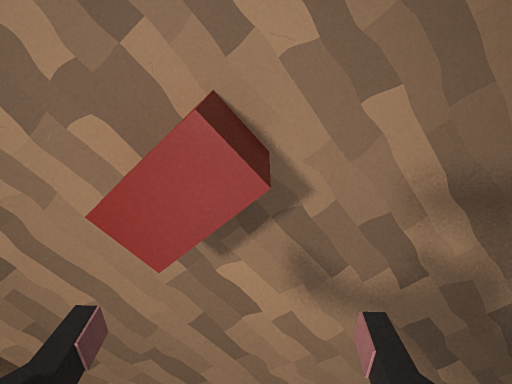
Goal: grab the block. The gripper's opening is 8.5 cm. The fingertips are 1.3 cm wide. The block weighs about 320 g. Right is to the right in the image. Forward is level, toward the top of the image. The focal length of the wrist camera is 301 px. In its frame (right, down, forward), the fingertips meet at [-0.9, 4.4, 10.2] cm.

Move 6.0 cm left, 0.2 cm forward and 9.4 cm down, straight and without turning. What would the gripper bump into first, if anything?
The block
